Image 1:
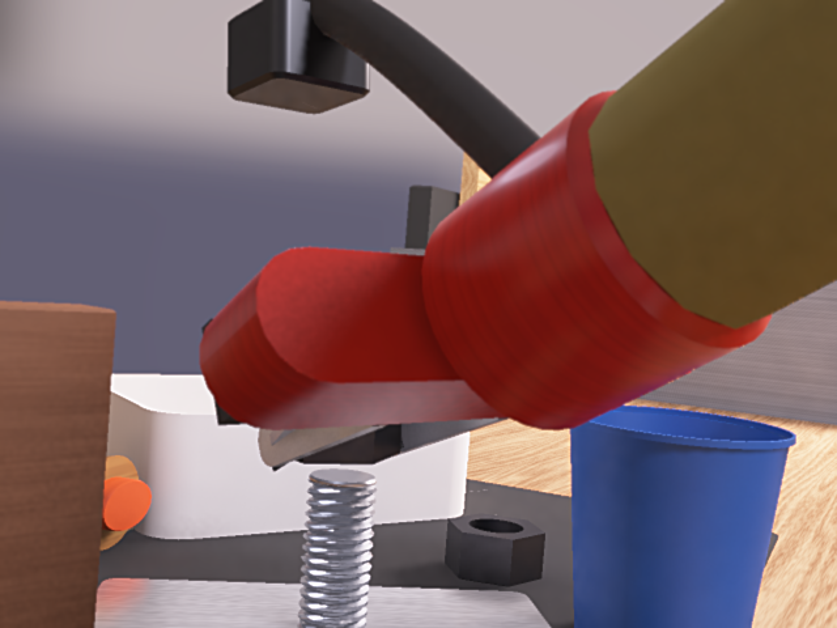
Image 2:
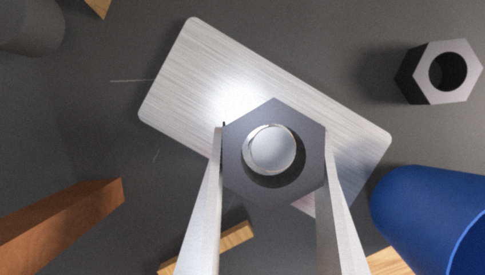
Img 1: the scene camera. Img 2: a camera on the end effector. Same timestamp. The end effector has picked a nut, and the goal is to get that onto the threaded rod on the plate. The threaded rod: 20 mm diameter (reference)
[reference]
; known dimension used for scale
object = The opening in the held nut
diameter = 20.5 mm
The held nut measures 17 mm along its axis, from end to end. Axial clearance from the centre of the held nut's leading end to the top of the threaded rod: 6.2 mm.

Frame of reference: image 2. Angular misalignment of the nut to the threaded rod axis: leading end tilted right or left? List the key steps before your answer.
Leading end at (269, 148)
10 mm back along its center line: (271, 153)
If it were straight, that would be at (272, 153)
The difference has a component of 1.1 px left
At about 2.92 px/mm, that's 1.1 / 2.92 = 0.4 mm
Its tail end leans asin(0.4 / 10) = 2° that way, so its leading end points right
Answer: right
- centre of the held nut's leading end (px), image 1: (335, 453)
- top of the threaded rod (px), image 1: (343, 475)
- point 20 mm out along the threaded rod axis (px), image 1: (348, 404)
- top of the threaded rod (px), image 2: (273, 149)
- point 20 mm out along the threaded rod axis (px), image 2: (281, 158)
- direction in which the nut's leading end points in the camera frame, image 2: [0.02, -0.10, 0.99]
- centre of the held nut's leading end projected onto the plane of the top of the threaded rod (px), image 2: (267, 146)
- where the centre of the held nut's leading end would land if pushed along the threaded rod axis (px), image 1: (333, 475)
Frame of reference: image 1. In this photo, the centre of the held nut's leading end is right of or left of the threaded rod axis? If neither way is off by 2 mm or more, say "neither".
left
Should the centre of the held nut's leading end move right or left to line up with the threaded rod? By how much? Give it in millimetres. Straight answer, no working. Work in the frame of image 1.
2.8 mm right
